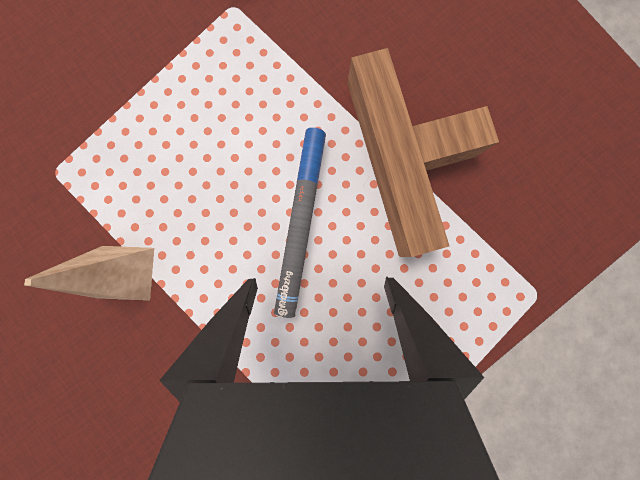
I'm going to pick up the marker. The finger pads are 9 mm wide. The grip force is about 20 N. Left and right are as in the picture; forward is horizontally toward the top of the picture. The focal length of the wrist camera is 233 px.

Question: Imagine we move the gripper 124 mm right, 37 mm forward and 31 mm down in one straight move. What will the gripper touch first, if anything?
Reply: The T-shaped block
